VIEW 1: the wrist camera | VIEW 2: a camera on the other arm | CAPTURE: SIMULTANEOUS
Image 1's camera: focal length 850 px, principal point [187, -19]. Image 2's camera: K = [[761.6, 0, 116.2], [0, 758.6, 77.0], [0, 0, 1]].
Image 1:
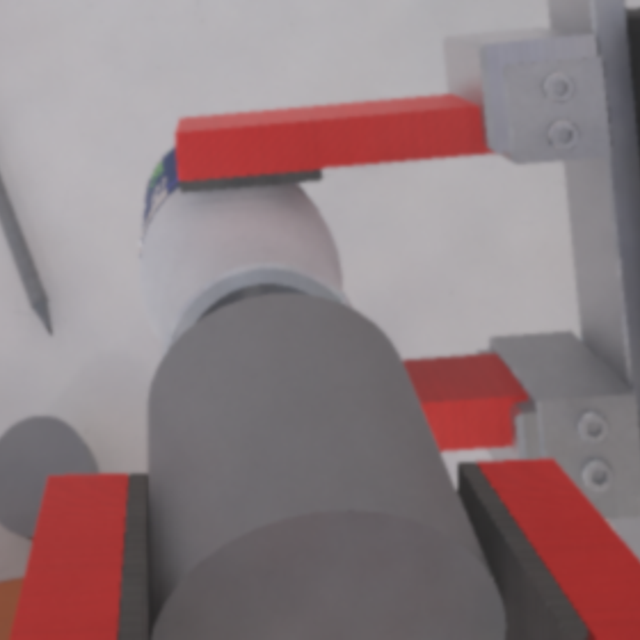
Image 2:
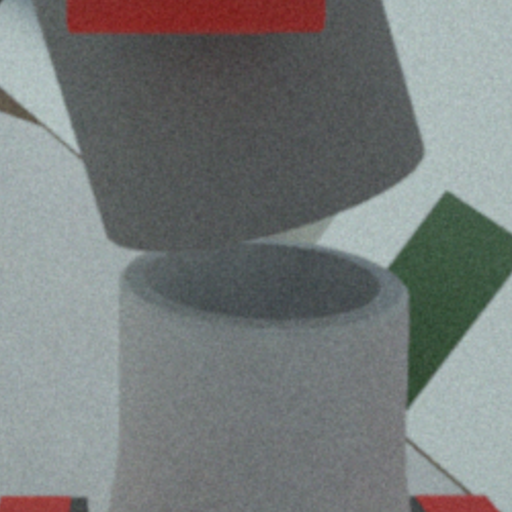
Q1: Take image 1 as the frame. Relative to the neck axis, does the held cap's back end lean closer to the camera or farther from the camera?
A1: farther

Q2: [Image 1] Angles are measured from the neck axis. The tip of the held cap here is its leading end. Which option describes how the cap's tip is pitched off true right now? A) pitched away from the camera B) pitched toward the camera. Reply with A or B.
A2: B

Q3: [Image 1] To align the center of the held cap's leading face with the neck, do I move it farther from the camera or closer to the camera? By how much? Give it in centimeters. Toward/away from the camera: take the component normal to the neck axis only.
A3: 0.01 cm closer
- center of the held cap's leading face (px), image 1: [278, 404]
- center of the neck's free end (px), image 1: [267, 371]
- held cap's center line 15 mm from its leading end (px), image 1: [298, 505]
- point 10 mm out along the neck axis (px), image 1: [277, 405]
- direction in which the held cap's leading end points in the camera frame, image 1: [-0.05, -0.27, 0.96]
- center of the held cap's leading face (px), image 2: [258, 187]
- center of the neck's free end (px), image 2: [258, 275]
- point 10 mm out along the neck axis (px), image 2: [259, 183]
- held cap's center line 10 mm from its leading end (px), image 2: [231, 98]
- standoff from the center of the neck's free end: 0.96 cm
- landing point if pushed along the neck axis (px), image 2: [258, 275]
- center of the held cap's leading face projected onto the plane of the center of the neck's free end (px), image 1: [268, 372]
